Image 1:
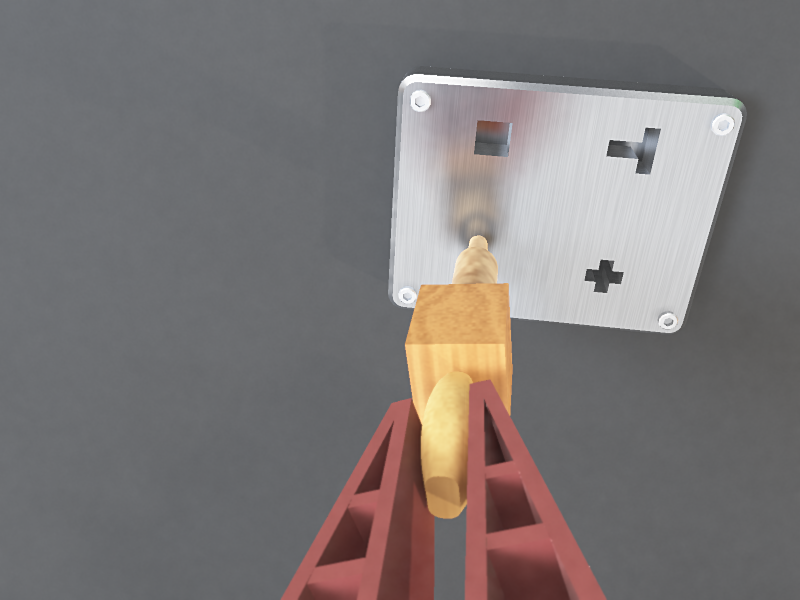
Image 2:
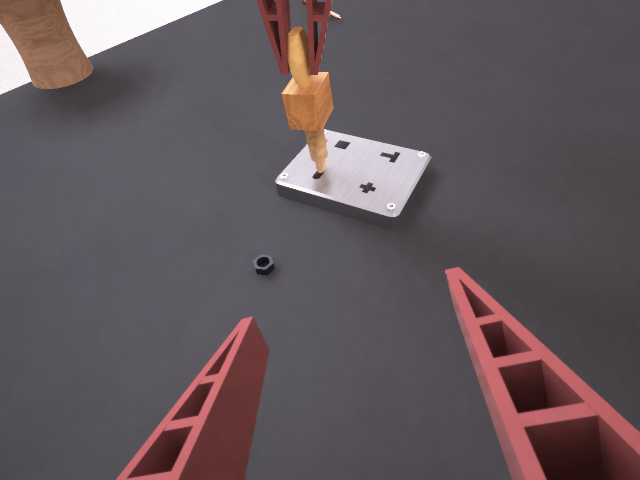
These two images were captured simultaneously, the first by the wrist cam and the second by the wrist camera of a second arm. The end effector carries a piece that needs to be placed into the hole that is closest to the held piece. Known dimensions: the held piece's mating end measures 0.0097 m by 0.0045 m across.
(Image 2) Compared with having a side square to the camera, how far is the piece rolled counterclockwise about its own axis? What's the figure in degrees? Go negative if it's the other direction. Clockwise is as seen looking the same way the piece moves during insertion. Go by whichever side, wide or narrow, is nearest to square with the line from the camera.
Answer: -25.1

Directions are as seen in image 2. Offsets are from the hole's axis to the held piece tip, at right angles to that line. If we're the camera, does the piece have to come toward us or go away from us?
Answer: toward us

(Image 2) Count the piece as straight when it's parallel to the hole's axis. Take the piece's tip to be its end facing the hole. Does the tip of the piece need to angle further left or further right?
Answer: Further left

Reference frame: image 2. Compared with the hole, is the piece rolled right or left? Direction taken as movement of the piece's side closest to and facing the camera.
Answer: Right

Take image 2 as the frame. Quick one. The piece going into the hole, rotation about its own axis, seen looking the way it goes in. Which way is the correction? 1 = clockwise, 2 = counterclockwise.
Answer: 1

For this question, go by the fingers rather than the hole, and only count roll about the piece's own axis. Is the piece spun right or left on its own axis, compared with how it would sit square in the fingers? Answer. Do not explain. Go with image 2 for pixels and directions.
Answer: Left

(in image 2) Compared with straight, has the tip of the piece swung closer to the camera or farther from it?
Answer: farther

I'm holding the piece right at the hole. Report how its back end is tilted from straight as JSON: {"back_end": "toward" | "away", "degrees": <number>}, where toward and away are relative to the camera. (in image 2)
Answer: {"back_end": "toward", "degrees": 1.8}
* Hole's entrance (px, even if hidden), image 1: [478, 264]
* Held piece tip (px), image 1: [479, 249]
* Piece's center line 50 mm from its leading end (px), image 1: [461, 370]
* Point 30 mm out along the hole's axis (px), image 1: [476, 323]
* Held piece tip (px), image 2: [321, 168]
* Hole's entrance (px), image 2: [318, 174]
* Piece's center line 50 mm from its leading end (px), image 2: [307, 94]
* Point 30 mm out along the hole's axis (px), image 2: [314, 130]
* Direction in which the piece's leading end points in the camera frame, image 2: [0.15, 0.65, 0.74]
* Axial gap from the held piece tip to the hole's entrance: 1 mm
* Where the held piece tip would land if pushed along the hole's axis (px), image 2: [321, 169]
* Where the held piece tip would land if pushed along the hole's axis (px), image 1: [479, 248]
